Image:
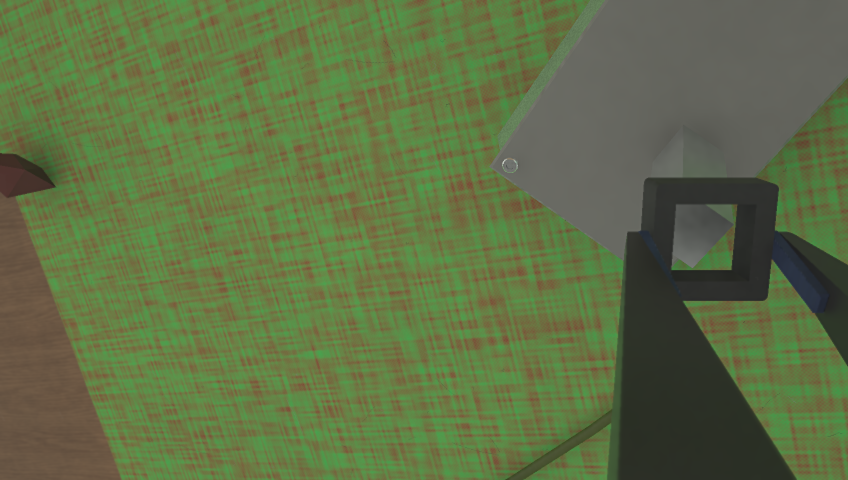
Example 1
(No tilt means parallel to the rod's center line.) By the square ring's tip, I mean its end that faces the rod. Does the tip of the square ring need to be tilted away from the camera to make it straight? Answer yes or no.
no
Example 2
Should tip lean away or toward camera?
toward
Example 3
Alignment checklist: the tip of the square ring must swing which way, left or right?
right
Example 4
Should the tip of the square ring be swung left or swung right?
It should be swung right.
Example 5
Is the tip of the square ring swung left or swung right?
It's swung left.
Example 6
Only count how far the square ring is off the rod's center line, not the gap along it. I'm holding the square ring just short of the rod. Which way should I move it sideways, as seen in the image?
Left.
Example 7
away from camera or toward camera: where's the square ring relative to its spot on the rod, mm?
toward camera, 2.8 mm
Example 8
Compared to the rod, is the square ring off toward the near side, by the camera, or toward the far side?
Toward the near side, 2.8 mm.
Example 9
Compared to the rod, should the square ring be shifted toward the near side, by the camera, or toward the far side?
Toward the far side, 2.8 mm.
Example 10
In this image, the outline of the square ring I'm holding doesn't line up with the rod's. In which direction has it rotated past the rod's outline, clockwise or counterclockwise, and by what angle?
Counterclockwise, 32.9°.
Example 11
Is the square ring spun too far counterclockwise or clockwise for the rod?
Counterclockwise
